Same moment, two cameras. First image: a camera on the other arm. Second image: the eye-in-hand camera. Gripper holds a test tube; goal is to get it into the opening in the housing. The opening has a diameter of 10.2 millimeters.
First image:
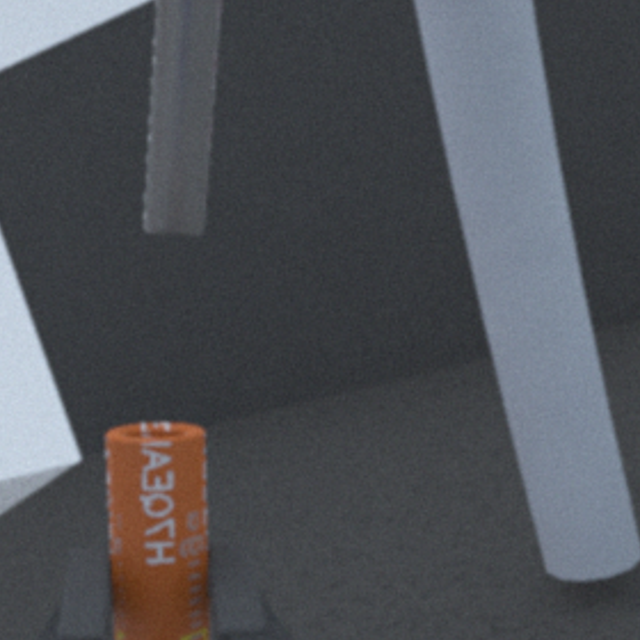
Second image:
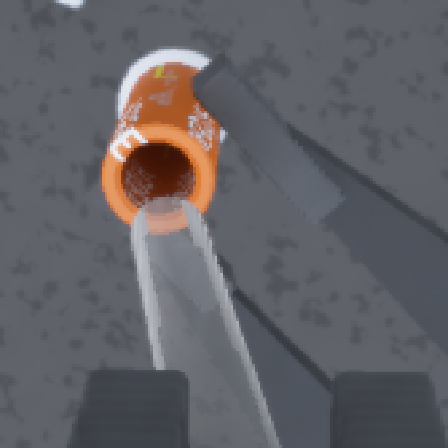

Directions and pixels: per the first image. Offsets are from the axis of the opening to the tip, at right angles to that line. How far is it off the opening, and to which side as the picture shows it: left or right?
3.7 mm to the right
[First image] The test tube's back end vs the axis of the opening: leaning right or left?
right
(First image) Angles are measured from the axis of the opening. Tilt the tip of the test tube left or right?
Right
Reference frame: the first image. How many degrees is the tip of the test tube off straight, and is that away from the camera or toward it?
6°, away from the camera
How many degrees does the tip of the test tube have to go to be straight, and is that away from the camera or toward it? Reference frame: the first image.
6°, toward the camera
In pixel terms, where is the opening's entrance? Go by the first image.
(155, 431)
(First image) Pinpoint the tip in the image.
(173, 233)
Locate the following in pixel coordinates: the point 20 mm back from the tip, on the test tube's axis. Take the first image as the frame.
(183, 89)
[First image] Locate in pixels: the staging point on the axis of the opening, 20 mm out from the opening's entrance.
(150, 299)
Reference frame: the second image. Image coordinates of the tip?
(168, 230)
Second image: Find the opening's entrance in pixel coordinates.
(157, 179)
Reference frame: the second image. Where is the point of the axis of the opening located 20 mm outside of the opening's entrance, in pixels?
(147, 223)
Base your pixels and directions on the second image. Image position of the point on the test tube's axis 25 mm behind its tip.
(187, 304)
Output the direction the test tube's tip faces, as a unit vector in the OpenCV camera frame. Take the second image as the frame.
[-0.17, -0.41, 0.90]
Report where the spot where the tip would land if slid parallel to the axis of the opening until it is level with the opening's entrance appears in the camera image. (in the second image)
(181, 165)
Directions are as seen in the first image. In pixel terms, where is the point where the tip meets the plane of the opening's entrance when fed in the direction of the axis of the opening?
(179, 431)
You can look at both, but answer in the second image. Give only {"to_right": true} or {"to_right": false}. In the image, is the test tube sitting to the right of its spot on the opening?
{"to_right": true}
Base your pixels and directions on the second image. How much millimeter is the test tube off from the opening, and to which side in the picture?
2.6 mm to the right
